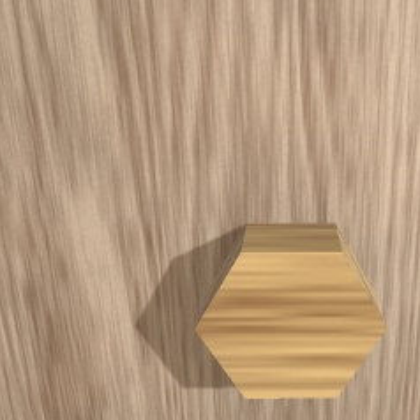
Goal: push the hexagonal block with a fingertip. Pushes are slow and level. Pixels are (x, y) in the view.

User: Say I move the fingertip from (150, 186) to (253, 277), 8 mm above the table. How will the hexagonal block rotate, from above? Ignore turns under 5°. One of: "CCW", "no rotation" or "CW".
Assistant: no rotation
